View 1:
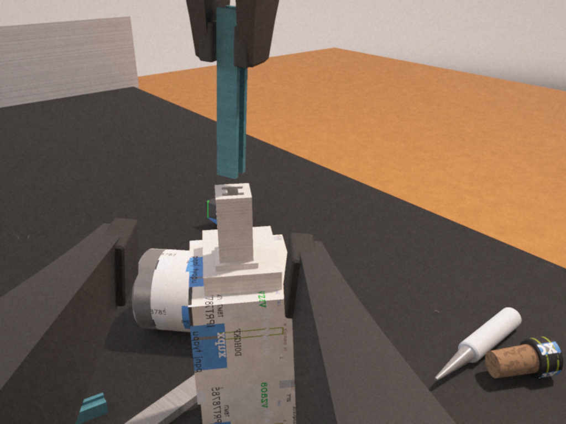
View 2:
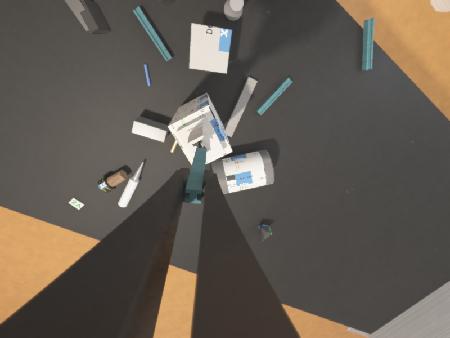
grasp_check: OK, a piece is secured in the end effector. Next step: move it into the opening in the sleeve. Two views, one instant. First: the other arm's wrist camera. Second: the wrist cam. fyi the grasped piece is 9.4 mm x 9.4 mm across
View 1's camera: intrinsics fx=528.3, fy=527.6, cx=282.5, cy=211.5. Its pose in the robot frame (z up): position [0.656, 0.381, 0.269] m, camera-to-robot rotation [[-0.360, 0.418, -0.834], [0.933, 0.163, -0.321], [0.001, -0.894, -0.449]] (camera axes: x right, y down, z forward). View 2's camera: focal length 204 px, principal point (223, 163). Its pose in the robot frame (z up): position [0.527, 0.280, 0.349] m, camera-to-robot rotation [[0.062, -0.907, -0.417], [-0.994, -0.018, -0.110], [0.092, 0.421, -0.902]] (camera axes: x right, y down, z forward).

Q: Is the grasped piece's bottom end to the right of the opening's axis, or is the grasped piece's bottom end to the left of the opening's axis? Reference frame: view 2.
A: right
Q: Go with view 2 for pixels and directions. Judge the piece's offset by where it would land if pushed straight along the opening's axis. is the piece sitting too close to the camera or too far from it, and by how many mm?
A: too far from the camera, 3.3 mm
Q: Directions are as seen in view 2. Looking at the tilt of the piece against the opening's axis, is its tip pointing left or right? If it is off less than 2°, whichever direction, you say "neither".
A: right
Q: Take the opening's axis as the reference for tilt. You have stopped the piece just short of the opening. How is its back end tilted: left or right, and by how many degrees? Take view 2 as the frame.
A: Left, 4°
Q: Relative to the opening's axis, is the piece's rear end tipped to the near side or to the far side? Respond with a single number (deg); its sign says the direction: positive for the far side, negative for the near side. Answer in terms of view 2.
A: 0
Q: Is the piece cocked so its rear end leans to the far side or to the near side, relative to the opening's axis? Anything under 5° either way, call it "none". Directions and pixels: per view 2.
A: none
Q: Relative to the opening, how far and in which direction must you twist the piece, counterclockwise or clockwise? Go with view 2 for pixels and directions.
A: Twist it 32° counterclockwise.
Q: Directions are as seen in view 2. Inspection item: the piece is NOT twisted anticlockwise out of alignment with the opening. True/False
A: True
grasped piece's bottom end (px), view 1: (231, 173)
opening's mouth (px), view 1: (232, 191)
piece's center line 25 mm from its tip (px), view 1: (231, 120)
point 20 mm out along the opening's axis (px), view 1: (230, 149)
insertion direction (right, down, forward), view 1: [0.00, 0.89, 0.45]
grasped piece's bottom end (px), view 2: (201, 152)
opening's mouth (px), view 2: (199, 146)
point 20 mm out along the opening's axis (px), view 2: (198, 154)
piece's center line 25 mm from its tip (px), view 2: (199, 164)
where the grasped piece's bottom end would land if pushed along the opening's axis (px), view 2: (201, 149)
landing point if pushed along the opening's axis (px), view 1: (231, 187)
